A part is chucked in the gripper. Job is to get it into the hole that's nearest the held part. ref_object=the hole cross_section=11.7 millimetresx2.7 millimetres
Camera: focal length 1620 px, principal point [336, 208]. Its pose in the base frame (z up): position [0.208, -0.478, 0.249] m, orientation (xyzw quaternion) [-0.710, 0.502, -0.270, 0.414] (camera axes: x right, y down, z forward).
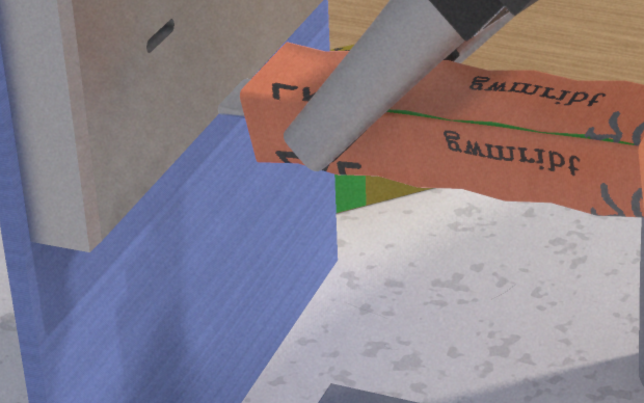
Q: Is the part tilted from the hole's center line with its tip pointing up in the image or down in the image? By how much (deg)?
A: 0.5° down

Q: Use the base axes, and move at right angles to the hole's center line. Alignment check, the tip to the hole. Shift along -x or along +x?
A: -x

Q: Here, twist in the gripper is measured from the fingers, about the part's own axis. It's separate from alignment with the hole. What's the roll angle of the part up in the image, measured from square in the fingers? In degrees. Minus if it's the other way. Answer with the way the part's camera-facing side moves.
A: -14.3

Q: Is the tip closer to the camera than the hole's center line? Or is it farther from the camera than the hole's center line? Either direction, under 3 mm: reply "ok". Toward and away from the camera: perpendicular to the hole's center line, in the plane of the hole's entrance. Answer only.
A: farther

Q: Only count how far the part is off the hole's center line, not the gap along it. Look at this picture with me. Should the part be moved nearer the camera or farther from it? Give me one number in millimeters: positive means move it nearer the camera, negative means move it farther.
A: +11 mm

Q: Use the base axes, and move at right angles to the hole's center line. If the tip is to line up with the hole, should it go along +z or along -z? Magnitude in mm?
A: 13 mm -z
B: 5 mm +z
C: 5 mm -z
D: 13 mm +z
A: D

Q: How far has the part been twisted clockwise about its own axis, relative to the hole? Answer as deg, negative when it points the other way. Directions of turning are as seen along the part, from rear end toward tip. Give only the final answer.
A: -8.2

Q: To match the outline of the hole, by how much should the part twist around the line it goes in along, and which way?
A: Clockwise, 8.2°.

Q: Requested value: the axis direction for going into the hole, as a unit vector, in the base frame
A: [0.00, 1.00, 0.00]

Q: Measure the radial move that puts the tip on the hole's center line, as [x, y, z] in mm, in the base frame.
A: [-5.1, 0.0, 13.4]

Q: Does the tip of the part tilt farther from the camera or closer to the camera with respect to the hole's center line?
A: farther

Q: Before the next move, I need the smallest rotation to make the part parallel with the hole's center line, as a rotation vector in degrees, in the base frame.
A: [5, 0, 9]
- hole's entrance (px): [160, 35]
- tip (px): [232, 96]
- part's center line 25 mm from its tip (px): [347, 111]
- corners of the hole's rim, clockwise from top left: [146, 41], [173, 16], [174, 29], [147, 55]
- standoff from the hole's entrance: 11 mm
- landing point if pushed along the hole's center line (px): [178, 88]
